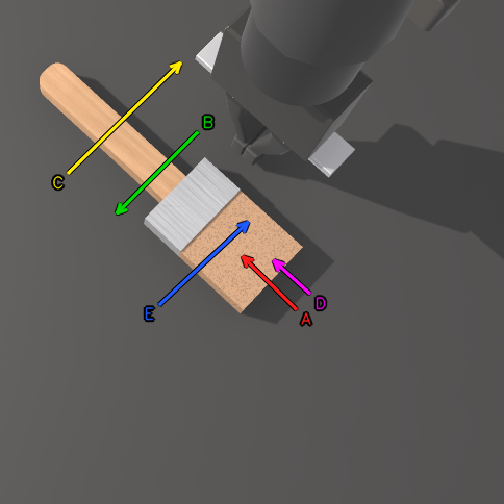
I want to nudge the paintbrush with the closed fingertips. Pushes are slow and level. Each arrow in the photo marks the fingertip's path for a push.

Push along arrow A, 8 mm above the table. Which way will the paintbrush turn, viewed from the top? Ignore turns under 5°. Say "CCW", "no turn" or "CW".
no turn
